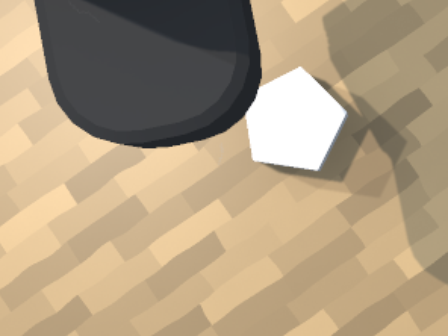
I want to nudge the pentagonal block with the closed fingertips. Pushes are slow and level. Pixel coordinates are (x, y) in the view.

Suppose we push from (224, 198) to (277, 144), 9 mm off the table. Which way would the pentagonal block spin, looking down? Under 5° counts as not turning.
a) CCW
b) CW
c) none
c
